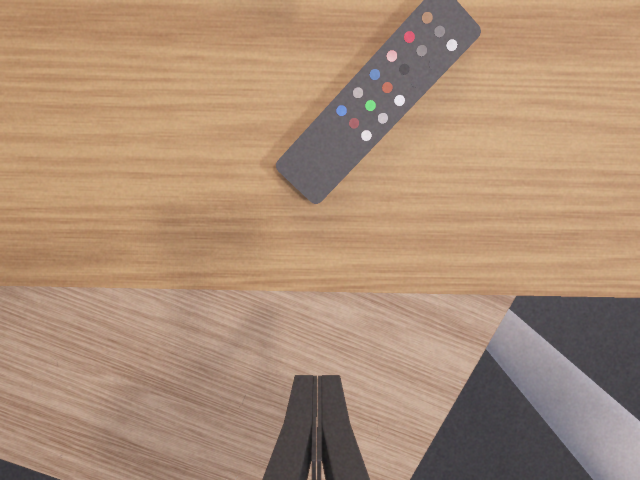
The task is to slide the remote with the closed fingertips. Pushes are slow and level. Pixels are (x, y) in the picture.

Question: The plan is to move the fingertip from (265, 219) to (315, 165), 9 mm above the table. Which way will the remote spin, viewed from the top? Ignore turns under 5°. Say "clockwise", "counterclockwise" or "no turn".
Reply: no turn

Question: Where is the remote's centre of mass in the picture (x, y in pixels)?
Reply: (373, 102)
